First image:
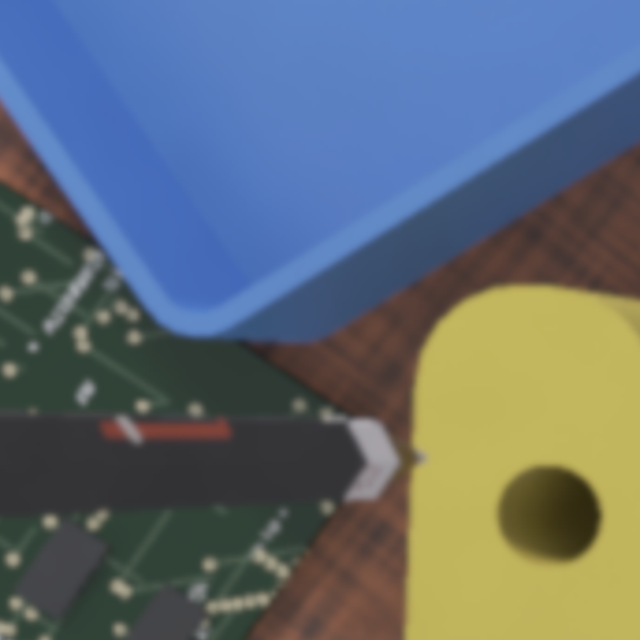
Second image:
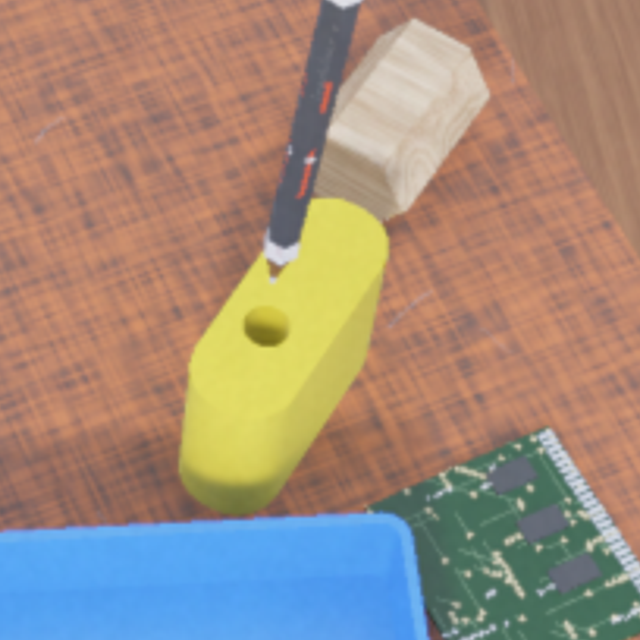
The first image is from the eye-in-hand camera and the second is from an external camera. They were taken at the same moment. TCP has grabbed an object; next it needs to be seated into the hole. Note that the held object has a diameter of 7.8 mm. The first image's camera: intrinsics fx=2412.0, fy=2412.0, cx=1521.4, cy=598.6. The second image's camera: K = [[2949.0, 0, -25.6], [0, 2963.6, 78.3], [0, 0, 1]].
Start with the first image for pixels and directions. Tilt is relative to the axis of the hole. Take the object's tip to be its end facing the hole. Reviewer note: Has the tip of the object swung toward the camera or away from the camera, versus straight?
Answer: The tip has swung 3° toward the camera.
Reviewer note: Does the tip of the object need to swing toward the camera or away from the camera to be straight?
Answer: The tip needs to swing 3° away from the camera.
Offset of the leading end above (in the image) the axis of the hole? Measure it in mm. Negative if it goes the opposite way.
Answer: 7.0
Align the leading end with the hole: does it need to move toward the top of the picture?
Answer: No
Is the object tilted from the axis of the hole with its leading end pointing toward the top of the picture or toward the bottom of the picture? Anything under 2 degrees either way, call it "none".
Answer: none
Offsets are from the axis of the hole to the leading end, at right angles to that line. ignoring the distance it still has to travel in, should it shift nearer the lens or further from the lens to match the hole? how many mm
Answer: nearer the lens, 1.4 mm
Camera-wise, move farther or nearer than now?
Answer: Nearer
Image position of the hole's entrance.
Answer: x=549, y=515
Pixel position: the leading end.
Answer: x=423, y=457
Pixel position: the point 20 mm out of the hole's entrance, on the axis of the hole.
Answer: x=486, y=524
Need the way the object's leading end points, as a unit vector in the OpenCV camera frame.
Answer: [-0.03, -0.06, 1.00]
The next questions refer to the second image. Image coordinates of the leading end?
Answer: x=272, y=281
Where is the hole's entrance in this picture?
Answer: x=266, y=326
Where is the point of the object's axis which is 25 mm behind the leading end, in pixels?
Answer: x=286, y=223
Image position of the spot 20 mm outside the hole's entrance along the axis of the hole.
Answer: x=273, y=280
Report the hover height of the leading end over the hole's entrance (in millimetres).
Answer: 30.8
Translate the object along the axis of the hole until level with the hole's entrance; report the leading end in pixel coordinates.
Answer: x=261, y=353
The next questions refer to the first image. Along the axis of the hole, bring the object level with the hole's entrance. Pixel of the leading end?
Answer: x=528, y=451
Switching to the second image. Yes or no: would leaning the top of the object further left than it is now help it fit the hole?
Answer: yes
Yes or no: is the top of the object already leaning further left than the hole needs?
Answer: no
